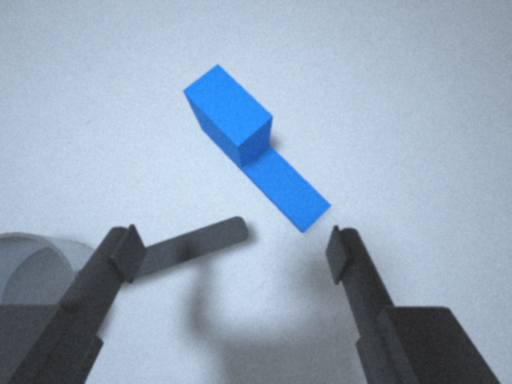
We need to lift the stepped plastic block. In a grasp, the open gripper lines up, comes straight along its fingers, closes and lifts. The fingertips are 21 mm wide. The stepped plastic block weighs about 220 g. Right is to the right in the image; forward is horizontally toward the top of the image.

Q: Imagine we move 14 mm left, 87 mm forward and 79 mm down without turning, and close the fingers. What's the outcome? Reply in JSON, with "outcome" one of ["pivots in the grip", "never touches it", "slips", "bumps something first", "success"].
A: {"outcome": "slips"}

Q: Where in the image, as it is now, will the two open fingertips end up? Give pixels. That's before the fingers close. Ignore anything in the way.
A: (179, 144) and (279, 145)

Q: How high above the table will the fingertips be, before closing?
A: 38 mm

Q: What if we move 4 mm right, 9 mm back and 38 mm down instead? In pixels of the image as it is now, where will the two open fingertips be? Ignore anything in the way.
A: (176, 252) and (317, 253)

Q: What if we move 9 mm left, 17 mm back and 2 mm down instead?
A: (123, 272) and (312, 273)
